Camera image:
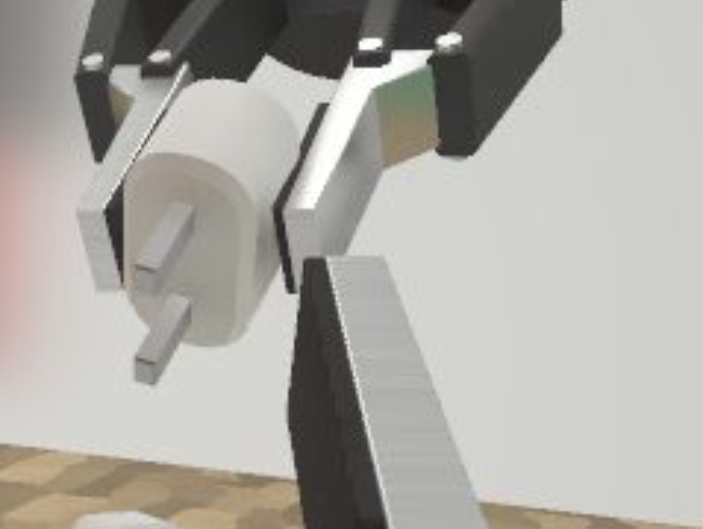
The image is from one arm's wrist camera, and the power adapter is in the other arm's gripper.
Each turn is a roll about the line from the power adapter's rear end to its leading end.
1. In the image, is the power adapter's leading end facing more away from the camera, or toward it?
Toward

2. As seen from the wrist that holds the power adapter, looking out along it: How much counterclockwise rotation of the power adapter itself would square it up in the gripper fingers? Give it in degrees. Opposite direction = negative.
-14
